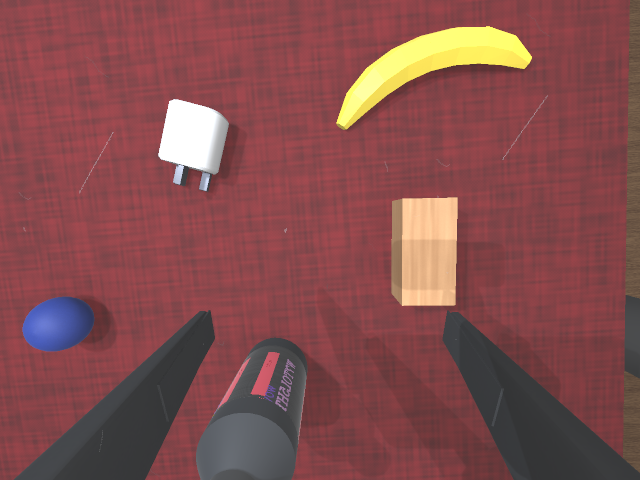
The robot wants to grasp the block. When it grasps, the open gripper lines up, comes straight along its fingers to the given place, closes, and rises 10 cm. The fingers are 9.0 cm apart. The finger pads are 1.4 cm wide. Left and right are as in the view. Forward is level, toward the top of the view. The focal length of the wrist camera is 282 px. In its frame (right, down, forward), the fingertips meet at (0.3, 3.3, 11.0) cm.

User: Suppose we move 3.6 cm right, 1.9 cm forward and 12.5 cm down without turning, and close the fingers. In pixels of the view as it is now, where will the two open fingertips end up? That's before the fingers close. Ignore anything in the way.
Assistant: (316, 244) and (426, 244)

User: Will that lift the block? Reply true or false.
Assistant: false

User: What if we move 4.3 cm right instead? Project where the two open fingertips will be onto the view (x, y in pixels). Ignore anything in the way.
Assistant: (321, 325) and (557, 326)

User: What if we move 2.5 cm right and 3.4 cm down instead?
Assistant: (288, 299) and (466, 299)

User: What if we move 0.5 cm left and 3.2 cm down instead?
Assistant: (229, 299) and (409, 300)

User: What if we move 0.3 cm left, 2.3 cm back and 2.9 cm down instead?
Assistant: (231, 346) and (411, 347)
